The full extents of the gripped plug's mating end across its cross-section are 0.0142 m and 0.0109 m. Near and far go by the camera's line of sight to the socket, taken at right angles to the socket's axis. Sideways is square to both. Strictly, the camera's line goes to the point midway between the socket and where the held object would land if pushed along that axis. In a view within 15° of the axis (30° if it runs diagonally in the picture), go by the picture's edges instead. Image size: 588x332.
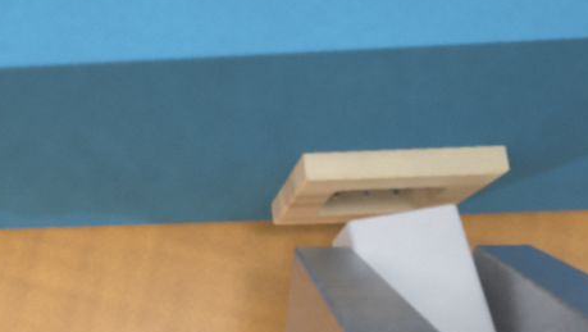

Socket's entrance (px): [377, 201]
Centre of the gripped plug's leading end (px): [390, 223]
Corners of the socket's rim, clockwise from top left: [335, 190], [450, 186], [415, 212], [313, 215]
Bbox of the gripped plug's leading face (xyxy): [330, 201, 457, 242]
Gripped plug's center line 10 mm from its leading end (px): [409, 292]
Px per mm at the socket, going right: 7.8
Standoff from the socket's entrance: 3.0 mm
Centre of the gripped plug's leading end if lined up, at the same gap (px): [379, 222]
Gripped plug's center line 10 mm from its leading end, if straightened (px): [399, 293]
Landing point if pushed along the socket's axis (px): [387, 202]
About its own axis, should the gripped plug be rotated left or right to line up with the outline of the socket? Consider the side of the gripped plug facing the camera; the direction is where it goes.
Right
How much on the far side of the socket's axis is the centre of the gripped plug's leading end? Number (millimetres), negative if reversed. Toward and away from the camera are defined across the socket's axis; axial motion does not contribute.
1.0
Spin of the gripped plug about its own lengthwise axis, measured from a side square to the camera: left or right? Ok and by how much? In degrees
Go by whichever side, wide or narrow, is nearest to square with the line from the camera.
Right, 19°
